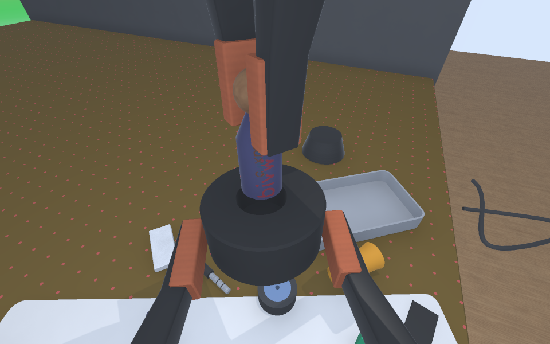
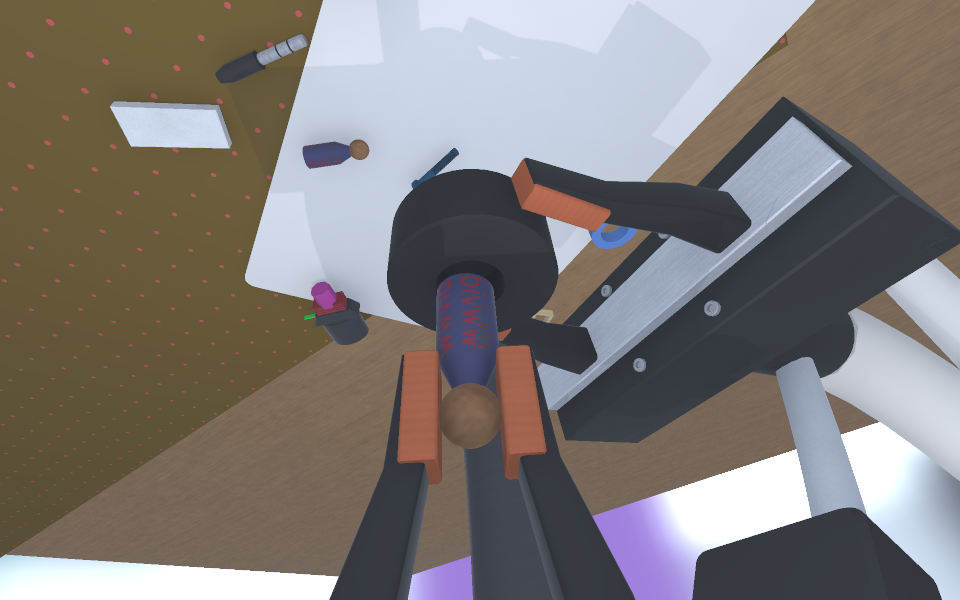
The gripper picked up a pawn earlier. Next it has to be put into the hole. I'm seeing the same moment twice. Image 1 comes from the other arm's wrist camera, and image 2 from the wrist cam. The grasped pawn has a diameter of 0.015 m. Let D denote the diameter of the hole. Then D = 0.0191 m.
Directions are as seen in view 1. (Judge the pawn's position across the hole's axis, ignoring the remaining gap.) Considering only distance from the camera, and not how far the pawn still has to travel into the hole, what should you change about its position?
Move it closer to the camera

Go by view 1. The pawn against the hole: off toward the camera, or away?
away

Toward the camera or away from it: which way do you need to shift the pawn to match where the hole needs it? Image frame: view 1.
Toward
